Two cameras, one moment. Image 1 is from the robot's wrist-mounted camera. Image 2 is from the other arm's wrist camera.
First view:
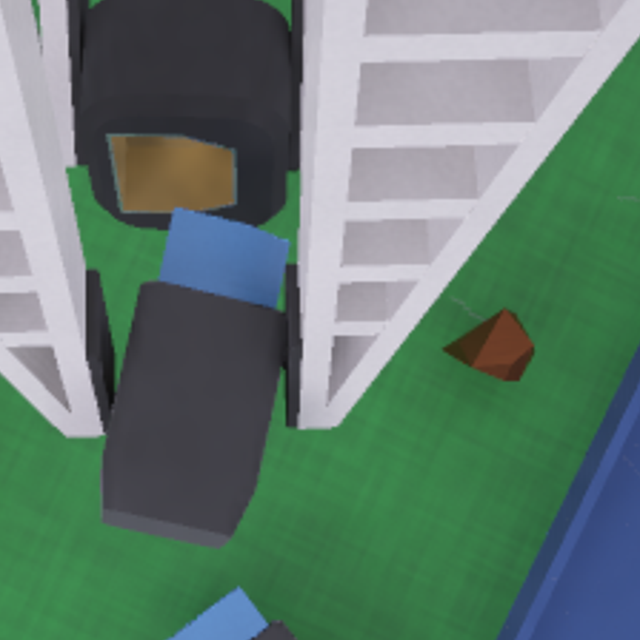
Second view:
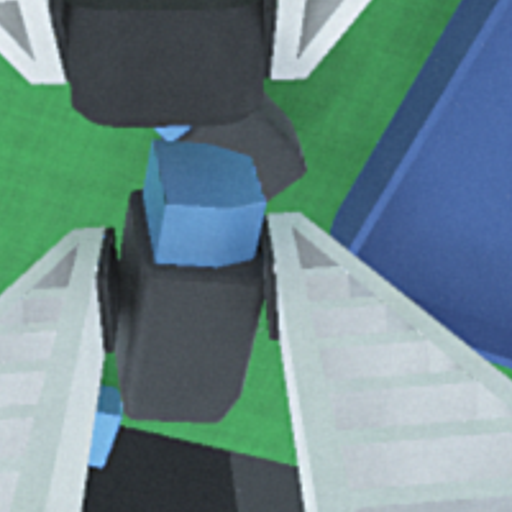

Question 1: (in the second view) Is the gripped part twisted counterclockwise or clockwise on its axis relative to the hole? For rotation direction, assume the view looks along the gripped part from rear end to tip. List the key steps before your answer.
Across its tip, its midline runs from [158, 170] to [258, 178]
Matched to the hole, that would run from [158, 166] to [259, 182]
So it's rolled about 8° clockwise
Final answer: clockwise

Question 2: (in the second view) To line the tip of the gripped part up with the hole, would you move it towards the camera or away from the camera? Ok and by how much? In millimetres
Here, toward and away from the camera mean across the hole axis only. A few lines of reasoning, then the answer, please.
The second view: tip at [209, 174], hole at [158, 97]
The first view: tip at [227, 241], hole at [175, 176]
Let g be the gap along the axis, d the offset away from the second view's camera, and s the offset to the right in the second view
s ≈ 7.0 mm
In the second view it looks 11.0 mm out along the axis: 0.96 g - 0.28 d + 0.01 s = 11.0
In the first view it looks 7.5 mm out along the axis: 0.87 g + 0.49 d - 0.03 s = 7.5
Solving: g = 10.5 mm, d = -3.0 mm
Final answer: 3.0 mm away

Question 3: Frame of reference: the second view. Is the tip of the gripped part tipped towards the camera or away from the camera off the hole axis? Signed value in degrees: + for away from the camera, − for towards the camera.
-11

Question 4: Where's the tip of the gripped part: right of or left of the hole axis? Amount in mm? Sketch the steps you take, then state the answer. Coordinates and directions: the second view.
Tip at [209, 174], hole at [158, 97]
Gap along the axis ≈ 10.6 mm
Pushed straight in, it lands at [208, 102]
Its miss has a component of 49.9 px right
Scale that way ≈ 7.16 px/mm
Offset = 49.9 / 7.16 = 7.0 mm
Final answer: 7.0 mm right

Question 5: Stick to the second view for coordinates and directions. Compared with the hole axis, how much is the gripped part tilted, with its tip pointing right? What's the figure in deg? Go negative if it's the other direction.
+11
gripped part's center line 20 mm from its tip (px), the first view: [193, 395]
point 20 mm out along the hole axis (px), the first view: [169, 319]
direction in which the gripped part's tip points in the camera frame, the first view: [0.20, -0.98, 0.08]
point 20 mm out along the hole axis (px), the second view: [162, 230]
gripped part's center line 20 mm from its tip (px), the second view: [186, 289]
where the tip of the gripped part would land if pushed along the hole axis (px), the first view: [229, 165]

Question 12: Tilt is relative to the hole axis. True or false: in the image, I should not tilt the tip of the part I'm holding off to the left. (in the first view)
False
